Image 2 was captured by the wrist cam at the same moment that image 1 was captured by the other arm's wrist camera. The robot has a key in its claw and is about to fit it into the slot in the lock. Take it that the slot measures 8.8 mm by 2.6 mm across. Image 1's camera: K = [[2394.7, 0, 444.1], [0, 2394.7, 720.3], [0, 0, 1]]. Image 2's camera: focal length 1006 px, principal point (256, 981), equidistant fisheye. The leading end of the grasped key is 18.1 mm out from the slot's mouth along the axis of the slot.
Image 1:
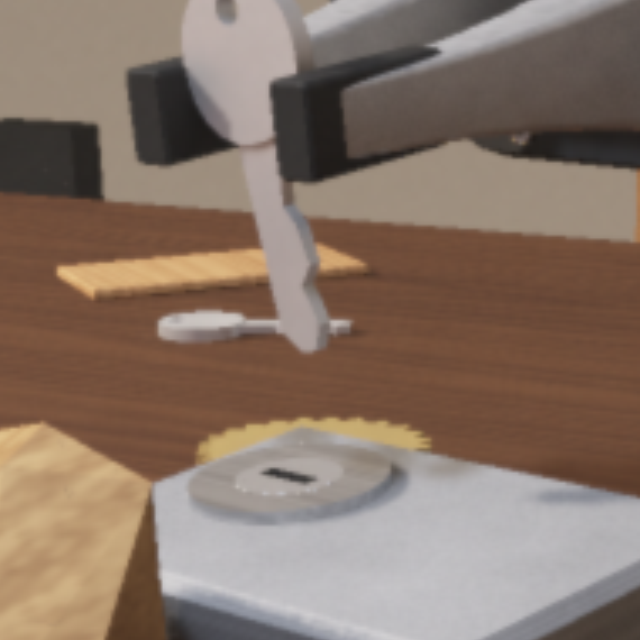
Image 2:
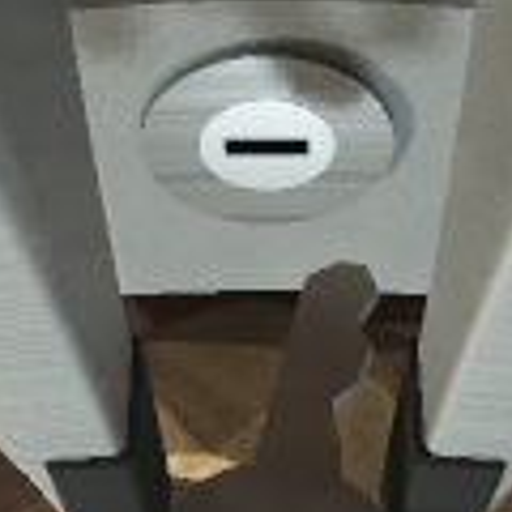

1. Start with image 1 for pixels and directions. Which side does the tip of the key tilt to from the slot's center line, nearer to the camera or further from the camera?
Nearer
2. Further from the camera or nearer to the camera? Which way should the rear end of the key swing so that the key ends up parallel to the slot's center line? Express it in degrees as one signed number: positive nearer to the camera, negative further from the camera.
+11
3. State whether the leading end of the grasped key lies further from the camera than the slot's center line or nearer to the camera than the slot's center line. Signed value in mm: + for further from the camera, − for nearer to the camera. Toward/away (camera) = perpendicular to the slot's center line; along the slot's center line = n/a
-6.6
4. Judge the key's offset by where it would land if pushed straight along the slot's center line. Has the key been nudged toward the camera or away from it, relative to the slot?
Toward it
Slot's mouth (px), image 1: (289, 476)
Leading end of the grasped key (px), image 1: (314, 349)
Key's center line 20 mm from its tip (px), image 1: (277, 188)
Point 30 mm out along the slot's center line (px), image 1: (262, 247)
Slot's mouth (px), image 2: (267, 146)
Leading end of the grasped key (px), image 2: (352, 269)
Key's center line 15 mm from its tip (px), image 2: (323, 380)
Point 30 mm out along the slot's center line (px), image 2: (267, 355)
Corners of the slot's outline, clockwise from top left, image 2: (224, 139), (309, 138), (309, 155), (225, 155)
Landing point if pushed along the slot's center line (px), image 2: (345, 152)
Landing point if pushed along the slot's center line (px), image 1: (329, 488)
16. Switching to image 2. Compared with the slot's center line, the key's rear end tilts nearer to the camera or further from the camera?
Nearer
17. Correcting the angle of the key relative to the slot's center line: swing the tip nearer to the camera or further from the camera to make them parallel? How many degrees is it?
3° nearer
